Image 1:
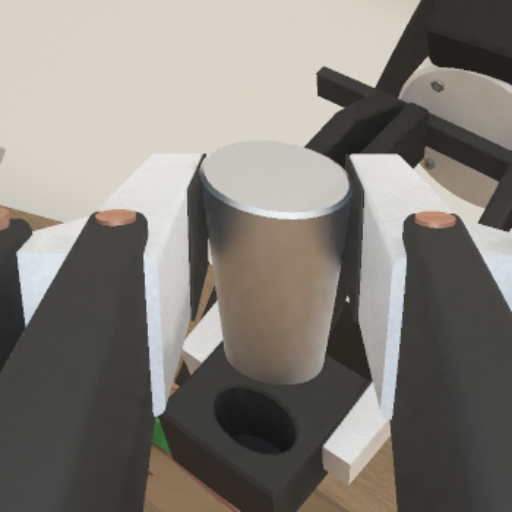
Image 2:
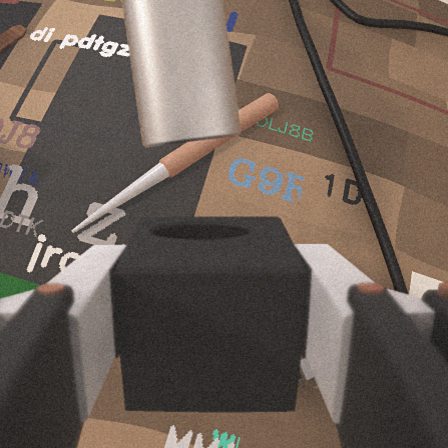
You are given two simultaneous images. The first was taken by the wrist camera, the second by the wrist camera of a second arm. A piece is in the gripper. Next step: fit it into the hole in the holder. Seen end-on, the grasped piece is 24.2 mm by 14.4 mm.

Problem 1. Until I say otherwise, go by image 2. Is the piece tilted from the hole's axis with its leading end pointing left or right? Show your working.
Leading end at (193, 141)
30 mm back along its center line: (175, 16)
If it were straight, that would be at (189, 13)
The difference has a component of 14.2 px left
At about 4.41 px/mm, that's 14.2 / 4.41 = 3.2 mm
Its tail end leans asin(3.2 / 30) = 6° that way, so its leading end points right
Final answer: Right

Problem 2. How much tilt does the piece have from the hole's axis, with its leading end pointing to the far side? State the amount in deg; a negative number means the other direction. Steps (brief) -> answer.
If it were straight, the piece would be seen about 84° from end-on
It's seen about 90° from end-on
Its tail end leans 90 - 84 = 6° to the far side, so its leading end points to the near side
Final answer: -6

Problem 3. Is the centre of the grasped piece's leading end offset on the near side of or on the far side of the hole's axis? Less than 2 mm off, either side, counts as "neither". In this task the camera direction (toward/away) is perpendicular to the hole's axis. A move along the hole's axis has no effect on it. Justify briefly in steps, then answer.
Image 2: leading end at (193, 141), hole at (201, 229)
Image 1: leading end at (273, 357), hole at (254, 418)
Let g be the gap along the axis, d the offset away from image 2's camera, and s the offset to the right in image 2
s ≈ -1.4 mm
In image 2 it looks 20.6 mm out along the axis: 0.96 g + 0.28 d = 20.6
In image 1 it looks 14.5 mm out along the axis: 0.43 g - 0.66 d + 0.61 s = 14.5
Solving: g = 23.7 mm, d = -7.8 mm
Final answer: Near side

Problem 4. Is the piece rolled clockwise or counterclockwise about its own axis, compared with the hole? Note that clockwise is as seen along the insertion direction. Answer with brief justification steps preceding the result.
Across its leading end, its midline runs from (147, 147) to (236, 136)
Matched to the hole, that would run from (145, 147) to (241, 135)
So it's rolled about 26° counterclockwise
Final answer: Counterclockwise

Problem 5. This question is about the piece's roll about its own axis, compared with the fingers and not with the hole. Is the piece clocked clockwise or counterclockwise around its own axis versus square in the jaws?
Clockwise
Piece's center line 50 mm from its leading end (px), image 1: (275, 253)
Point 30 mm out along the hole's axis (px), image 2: (198, 112)
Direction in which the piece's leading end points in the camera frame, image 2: [0.14, 0.95, 0.29]
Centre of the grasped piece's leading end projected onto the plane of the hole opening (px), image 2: (195, 238)
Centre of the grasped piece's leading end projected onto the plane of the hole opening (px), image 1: (275, 401)
